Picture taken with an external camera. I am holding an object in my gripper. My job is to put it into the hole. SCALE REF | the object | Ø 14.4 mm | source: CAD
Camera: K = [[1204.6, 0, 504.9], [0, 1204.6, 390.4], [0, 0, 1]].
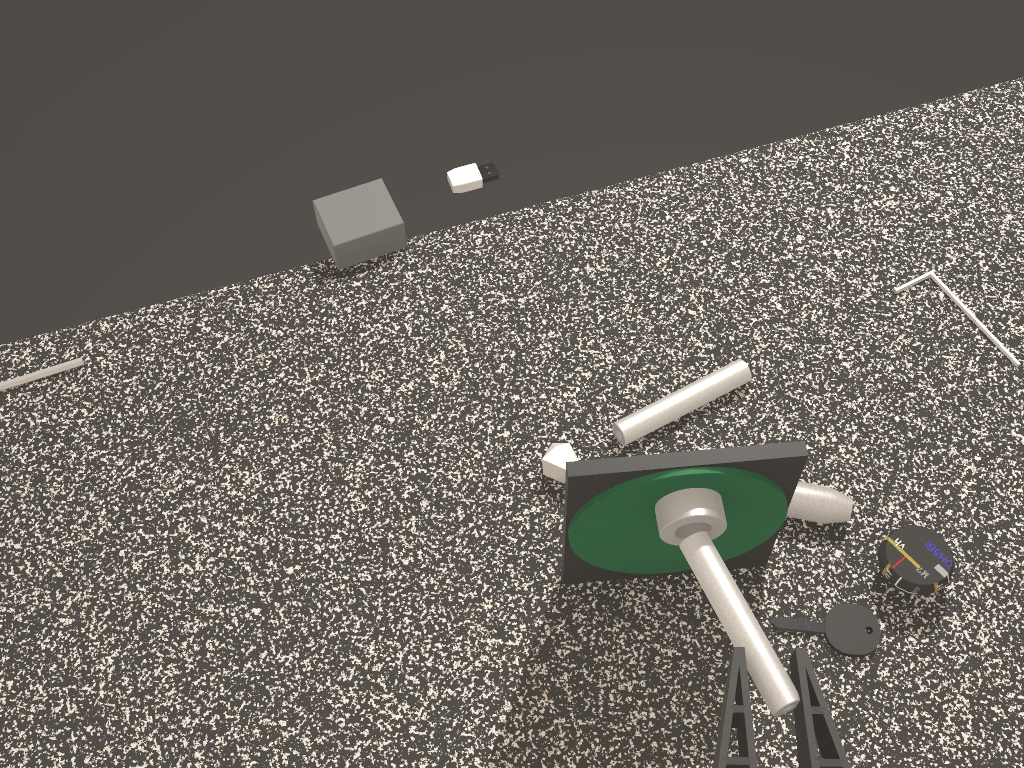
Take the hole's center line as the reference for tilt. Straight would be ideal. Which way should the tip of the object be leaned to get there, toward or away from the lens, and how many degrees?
Away from the lens, 4°
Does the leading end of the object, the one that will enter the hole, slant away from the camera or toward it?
toward
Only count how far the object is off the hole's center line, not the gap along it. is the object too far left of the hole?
yes
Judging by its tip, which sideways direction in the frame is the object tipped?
Left
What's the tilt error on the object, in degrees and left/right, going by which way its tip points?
17° left
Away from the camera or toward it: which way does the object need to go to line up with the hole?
toward
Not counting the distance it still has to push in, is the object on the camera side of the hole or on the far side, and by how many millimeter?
On the far side, 4.3 mm.
